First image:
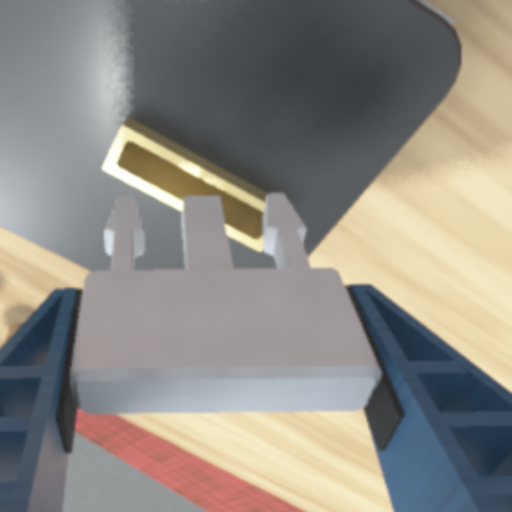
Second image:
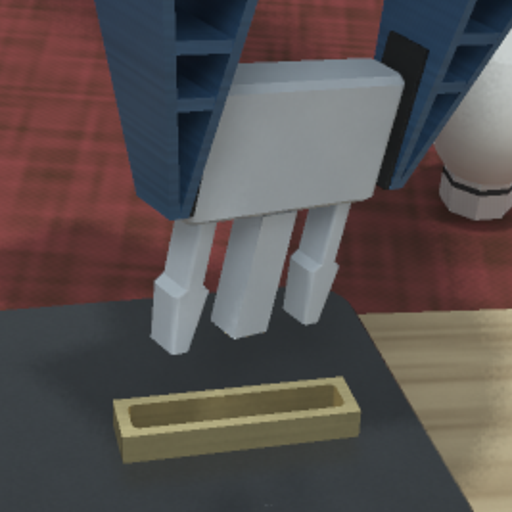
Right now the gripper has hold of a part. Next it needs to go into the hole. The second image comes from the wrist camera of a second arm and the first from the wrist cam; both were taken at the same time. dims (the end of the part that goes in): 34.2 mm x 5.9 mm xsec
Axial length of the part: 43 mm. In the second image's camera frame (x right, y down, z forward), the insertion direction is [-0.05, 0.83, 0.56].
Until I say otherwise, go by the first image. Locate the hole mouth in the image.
(195, 192)
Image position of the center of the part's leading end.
(200, 208)
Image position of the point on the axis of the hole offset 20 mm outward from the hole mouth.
(184, 241)
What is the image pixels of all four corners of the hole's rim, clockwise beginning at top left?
(127, 138), (275, 218), (257, 241), (114, 165)
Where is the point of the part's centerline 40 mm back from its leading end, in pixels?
(222, 380)
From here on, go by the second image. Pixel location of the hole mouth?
(237, 405)
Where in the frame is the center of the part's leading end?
(237, 328)
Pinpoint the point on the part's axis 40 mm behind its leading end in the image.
(296, 88)
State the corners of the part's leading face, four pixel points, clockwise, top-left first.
(149, 335), (296, 304), (319, 321), (172, 355)
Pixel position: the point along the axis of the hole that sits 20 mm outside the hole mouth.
(240, 297)
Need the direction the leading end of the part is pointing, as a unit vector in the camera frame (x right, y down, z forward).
[-0.23, 0.82, 0.52]
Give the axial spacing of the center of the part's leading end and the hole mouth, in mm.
12.5 mm
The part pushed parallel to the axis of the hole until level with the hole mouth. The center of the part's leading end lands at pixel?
(235, 394)
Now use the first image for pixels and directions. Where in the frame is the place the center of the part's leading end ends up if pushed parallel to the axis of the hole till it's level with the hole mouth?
(205, 180)
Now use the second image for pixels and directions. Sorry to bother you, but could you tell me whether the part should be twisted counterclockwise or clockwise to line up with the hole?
Clockwise
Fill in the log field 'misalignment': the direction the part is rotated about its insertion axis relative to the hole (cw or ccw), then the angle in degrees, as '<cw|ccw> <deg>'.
ccw 27
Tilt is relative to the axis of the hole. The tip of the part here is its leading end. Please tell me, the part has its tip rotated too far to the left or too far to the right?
Too far to the left.
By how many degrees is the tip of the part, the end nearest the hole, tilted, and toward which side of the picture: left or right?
11° to the left
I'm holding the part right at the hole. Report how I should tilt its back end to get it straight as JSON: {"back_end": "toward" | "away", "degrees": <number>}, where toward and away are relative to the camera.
{"back_end": "toward", "degrees": 2}
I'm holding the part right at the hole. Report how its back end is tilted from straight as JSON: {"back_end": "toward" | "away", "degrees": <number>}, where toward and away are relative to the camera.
{"back_end": "away", "degrees": 2}
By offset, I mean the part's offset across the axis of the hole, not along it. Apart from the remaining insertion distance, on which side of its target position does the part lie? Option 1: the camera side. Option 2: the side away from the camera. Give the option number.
2
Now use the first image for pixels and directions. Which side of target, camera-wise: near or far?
Near.
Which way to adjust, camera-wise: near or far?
Far.
